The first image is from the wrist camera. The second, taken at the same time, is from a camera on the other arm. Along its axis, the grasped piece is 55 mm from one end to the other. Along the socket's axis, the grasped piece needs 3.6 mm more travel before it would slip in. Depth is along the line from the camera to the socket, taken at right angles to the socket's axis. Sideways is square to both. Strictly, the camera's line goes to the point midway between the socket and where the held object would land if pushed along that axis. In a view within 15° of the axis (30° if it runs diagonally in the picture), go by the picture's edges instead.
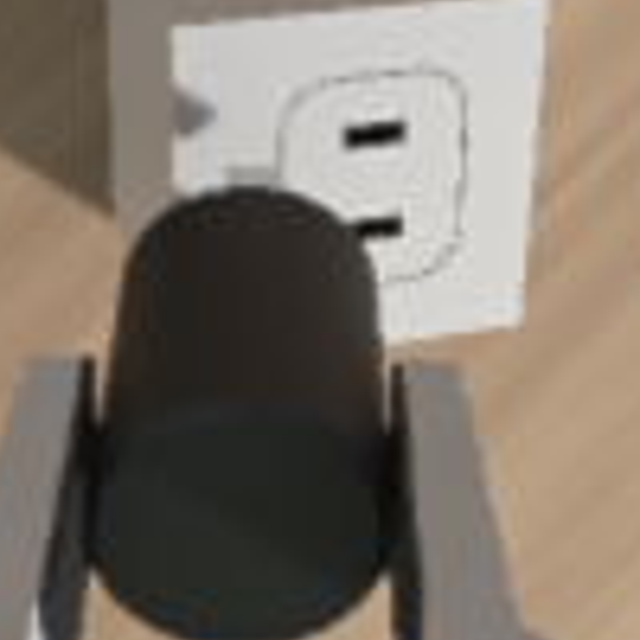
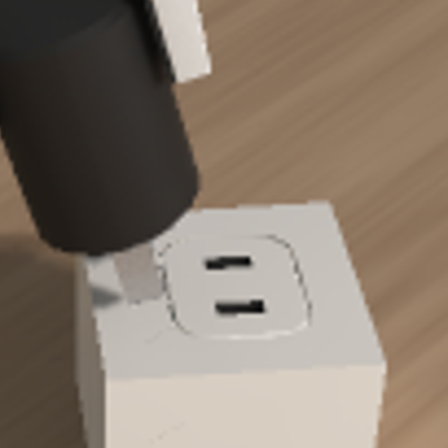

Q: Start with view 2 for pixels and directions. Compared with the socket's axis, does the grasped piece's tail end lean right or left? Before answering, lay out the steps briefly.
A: Tip at (142, 276)
50 mm back along its center line: (57, 30)
If it were straight, that would be at (151, 11)
The difference has a component of 93.0 px left
At about 6.7 px/mm, that's 93.0 / 6.7 = 13.9 mm
Its tail end leans asin(13.9 / 50) = 16° that way, so its tip points right
=> left

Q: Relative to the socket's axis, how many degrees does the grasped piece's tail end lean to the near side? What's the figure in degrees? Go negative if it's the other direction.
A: 3

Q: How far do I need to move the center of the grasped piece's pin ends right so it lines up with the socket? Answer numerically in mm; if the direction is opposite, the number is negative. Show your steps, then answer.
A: Tip at (142, 276), socket at (233, 284)
Gap along the axis ≈ 3.6 mm
Pushed straight in, it lands at (142, 293)
Its miss has a component of 91.1 px left
Scale that way ≈ 6.03 px/mm
Offset = 91.1 / 6.03 = 15.1 mm
=> 15.1

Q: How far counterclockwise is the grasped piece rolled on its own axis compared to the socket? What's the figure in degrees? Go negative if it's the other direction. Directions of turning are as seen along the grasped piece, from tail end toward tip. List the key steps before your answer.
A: Across its tip, its midline runs from (124, 282) to (161, 271)
Matched to the socket, that would run from (124, 282) to (161, 271)
So it's rolled about 0°
=> 0

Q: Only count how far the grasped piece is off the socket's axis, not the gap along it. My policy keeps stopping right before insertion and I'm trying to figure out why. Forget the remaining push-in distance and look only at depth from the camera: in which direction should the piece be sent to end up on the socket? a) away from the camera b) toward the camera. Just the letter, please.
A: a

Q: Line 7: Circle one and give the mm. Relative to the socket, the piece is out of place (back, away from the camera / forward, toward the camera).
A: Forward, toward the camera, 3.5 mm
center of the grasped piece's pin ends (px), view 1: (253, 219)
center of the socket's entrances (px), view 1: (372, 182)
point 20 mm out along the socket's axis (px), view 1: (430, 268)
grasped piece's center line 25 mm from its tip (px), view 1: (247, 342)
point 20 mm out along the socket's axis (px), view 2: (241, 186)
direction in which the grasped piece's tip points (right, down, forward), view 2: [0.34, 0.70, 0.62]
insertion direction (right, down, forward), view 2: [0.06, 0.75, 0.65]
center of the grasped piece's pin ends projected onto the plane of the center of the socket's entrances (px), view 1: (245, 205)
